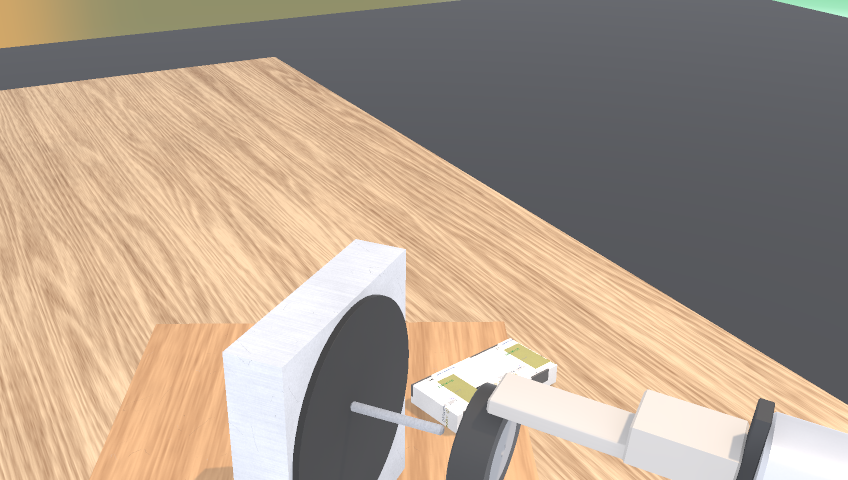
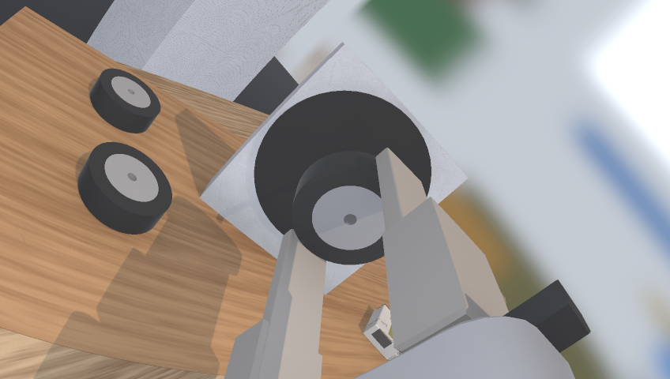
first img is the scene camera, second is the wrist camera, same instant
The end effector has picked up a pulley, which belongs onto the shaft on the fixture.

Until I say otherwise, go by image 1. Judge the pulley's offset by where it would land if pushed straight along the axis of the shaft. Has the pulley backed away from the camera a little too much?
No
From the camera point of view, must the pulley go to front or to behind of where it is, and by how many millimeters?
To behind, 3.8 mm
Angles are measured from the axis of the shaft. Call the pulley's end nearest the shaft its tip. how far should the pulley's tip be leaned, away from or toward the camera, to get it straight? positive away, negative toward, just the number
+3°
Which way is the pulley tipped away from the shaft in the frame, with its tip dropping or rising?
rising
